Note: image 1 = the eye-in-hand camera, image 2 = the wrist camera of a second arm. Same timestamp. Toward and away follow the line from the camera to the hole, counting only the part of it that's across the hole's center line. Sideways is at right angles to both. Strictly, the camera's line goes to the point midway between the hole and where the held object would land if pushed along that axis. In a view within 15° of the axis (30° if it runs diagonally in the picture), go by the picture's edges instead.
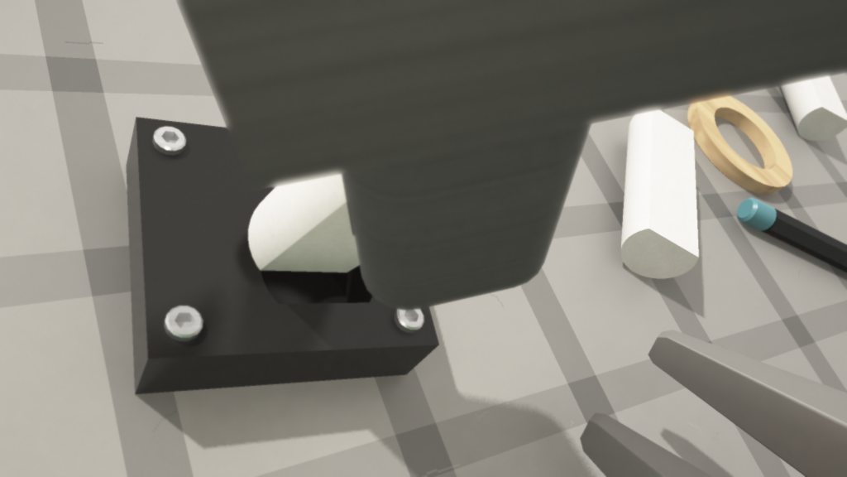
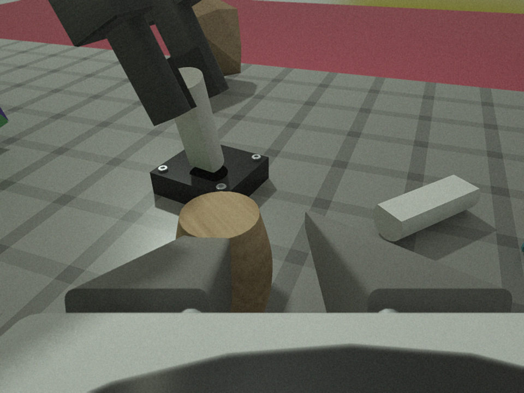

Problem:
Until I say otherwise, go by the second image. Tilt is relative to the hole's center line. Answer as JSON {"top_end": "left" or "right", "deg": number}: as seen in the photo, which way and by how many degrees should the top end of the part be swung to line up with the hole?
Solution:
{"top_end": "right", "deg": 8}
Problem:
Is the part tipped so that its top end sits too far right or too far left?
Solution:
left
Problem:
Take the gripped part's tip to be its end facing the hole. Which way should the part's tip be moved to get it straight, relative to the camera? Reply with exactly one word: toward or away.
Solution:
toward
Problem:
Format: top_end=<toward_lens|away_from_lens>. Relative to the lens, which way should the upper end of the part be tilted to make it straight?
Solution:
top_end=away_from_lens
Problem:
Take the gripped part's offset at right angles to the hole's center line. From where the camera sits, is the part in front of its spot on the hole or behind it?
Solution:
behind
